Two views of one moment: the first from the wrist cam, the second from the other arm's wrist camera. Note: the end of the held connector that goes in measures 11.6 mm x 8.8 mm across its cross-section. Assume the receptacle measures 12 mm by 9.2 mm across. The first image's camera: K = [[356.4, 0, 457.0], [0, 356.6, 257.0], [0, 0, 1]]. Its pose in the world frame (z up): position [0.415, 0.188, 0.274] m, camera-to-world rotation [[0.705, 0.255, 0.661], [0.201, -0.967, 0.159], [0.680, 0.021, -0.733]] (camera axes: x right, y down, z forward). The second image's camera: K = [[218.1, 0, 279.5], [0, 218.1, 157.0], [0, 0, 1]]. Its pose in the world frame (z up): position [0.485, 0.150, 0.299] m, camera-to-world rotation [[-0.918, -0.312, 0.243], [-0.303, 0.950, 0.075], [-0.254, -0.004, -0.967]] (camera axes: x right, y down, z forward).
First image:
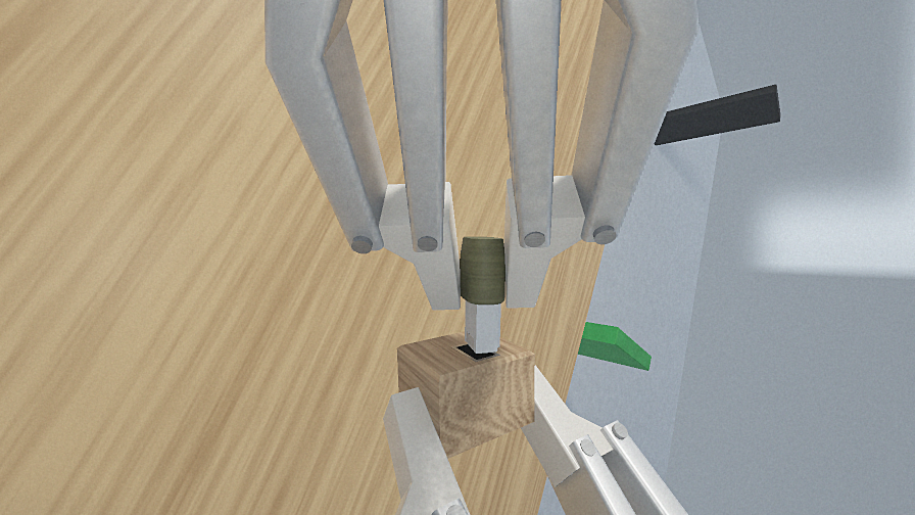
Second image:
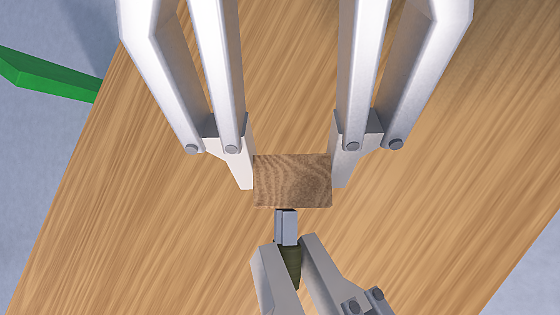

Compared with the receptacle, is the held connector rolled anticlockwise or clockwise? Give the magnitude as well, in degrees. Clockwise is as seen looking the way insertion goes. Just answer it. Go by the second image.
16 degrees clockwise

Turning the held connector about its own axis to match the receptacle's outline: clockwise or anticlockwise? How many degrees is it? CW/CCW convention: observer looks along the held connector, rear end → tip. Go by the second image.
16 degrees anticlockwise

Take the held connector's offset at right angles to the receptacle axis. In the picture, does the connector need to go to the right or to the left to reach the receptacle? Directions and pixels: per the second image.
It needs to go to the right.

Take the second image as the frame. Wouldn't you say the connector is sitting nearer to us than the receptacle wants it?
Yes

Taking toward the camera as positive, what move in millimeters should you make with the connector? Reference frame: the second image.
-1.1 mm
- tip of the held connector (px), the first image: x=480, y=346
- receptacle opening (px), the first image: x=475, y=351
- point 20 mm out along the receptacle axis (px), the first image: x=474, y=287
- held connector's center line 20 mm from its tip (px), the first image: x=481, y=282
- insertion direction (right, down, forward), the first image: [0.02, 0.99, 0.12]
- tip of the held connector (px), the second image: x=287, y=209
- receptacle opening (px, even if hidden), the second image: x=289, y=205
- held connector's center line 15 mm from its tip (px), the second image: x=286, y=241
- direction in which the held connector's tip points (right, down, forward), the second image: [0.02, -1.00, 0.07]
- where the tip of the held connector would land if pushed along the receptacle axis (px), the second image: x=287, y=205
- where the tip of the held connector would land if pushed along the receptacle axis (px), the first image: x=480, y=351

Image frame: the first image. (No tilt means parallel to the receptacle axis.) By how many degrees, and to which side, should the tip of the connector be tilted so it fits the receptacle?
2° to the right

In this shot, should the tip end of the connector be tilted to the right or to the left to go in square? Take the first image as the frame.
It should be tilted to the right.
